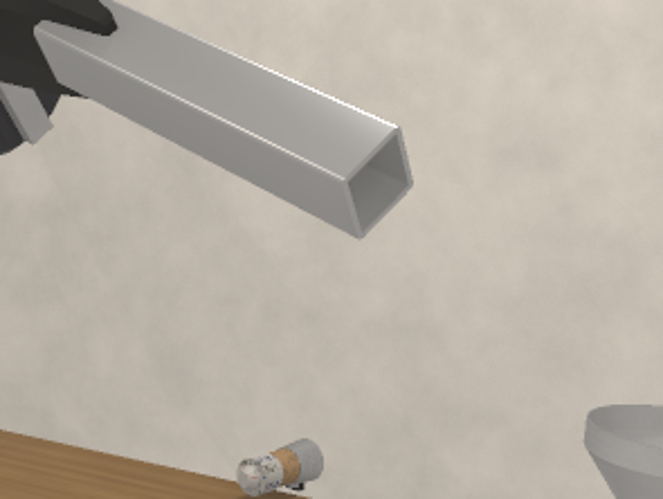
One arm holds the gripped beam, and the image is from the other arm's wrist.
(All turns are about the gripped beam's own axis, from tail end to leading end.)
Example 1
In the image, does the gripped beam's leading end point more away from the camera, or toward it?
Toward
